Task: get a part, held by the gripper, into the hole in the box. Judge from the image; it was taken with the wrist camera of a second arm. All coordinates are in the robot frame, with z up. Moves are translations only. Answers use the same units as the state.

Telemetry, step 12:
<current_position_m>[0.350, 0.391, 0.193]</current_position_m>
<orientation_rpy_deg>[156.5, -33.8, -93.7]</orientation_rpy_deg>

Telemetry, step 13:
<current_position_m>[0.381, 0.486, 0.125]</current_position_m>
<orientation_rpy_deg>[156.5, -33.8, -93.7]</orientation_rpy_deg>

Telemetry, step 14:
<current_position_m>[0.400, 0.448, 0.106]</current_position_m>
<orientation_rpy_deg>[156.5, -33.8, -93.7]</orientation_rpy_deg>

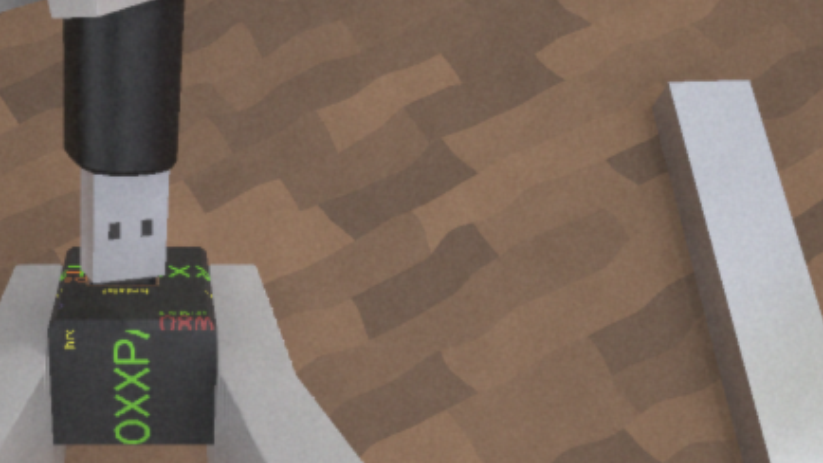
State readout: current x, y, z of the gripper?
[0.400, 0.448, 0.106]
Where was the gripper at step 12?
[0.350, 0.391, 0.193]
